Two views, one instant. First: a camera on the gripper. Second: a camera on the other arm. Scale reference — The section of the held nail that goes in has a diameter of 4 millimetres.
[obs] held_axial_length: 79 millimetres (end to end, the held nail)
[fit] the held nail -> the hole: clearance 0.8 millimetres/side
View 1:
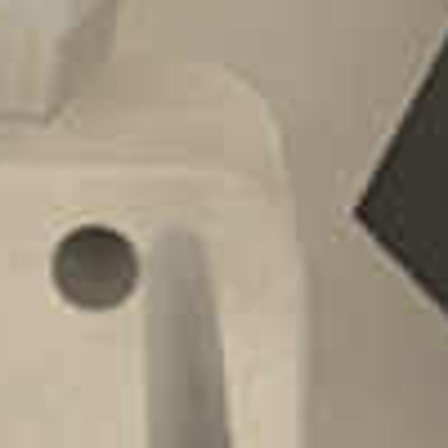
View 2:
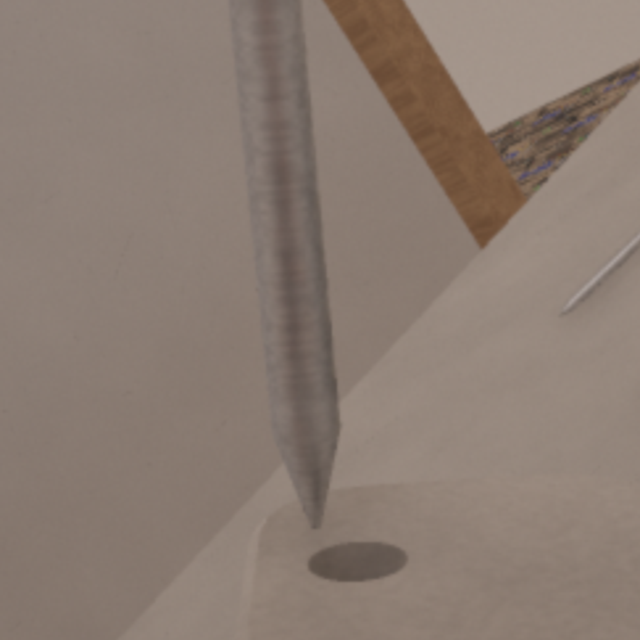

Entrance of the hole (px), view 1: [95, 268]
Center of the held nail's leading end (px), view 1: [177, 233]
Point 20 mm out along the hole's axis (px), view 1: [84, 395]
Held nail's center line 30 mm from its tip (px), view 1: [186, 409]
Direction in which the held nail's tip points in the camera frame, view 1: [0.05, -0.07, 1.00]
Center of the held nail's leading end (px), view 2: [316, 527]
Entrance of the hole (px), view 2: [357, 561]
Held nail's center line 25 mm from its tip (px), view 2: [274, 102]
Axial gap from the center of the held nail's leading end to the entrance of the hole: 0.2 mm
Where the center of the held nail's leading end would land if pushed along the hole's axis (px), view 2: [316, 530]
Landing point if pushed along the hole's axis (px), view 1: [177, 232]
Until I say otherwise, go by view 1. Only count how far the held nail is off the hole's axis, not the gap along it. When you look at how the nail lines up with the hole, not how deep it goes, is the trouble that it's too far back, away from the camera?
No
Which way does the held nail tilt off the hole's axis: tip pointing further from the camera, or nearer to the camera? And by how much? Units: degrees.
Further, 2°
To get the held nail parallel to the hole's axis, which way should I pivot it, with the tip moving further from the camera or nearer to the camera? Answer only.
Nearer
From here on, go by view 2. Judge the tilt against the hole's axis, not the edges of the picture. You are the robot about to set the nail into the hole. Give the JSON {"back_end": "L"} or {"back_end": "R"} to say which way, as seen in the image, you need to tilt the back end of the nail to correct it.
{"back_end": "R"}
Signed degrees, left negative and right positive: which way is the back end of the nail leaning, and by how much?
-2°
